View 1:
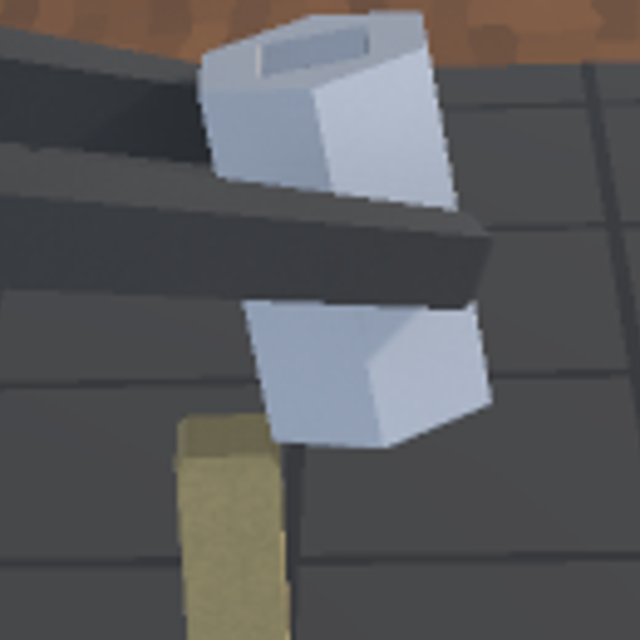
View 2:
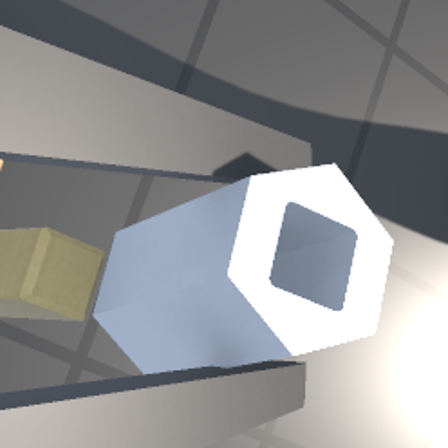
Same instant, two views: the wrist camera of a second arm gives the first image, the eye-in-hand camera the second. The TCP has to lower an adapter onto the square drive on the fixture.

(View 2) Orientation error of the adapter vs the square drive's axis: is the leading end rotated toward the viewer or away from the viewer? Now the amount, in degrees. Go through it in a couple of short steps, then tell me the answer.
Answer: Leading end at (171, 299)
30 mm back along its center line: (297, 262)
If it were straight, that would be at (321, 302)
The difference has a component of 21.5 px toward the viewer
At about 6.81 px/mm, that's 21.5 / 6.81 = 3.2 mm
Its back end leans asin(3.2 / 30) = 6° that way, so its leading end points away from the viewer
So: Away, 6°
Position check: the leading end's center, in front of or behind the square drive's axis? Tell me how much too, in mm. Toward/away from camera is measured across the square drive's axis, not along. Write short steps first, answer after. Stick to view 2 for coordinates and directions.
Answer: View 2: leading end at (171, 299), square drive at (67, 274)
View 1: leading end at (380, 399), square drive at (227, 435)
Let g be the gap along the axis, d the offset away from view 2's camera, and s the offset downward in view 2
s ≈ 2.9 mm
In view 2 it looks 13.1 mm out along the axis: 0.49 g + 0.87 d - 0.02 s = 13.1
In view 1 it looks 2.5 mm out along the axis: 0.87 g + 0.15 d - 0.48 s = 2.5
Solving: g = 2.1 mm, d = 14.0 mm
So: Behind, 14.0 mm
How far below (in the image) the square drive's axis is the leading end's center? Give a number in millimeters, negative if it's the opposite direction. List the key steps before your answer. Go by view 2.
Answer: Leading end at (171, 299), square drive at (67, 274)
Gap along the axis ≈ 2.1 mm
Pushed straight on, it lands at (162, 298)
Its miss has a component of 23.0 px toward the bottom of the picture
Scale that way ≈ 7.8 px/mm
Offset = 23.0 / 7.8 = 2.9 mm
So: 2.9
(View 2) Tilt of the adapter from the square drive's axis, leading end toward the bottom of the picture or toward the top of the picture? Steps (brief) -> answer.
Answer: Leading end at (171, 299)
30 mm back along its center line: (297, 262)
If it were straight, that would be at (321, 302)
The difference has a component of 40.3 px toward the top of the picture
At about 8.92 px/mm, that's 40.3 / 8.92 = 4.5 mm
Its back end leans asin(4.5 / 30) = 9° that way, so its leading end points toward the bottom of the picture
So: Down
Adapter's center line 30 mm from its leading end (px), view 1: (319, 88)
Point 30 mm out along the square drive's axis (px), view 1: (209, 133)
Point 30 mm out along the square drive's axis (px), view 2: (210, 274)
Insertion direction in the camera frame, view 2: [-0.70, 0.01, 0.71]
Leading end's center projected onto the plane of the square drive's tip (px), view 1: (380, 419)
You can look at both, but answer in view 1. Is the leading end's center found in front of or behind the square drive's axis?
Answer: Behind
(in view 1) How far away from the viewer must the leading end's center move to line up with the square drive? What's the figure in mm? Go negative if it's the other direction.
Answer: -1.7
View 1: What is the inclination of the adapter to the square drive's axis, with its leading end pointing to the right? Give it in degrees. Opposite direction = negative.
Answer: 9
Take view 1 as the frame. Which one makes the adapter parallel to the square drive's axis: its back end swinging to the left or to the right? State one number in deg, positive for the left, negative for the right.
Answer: -9
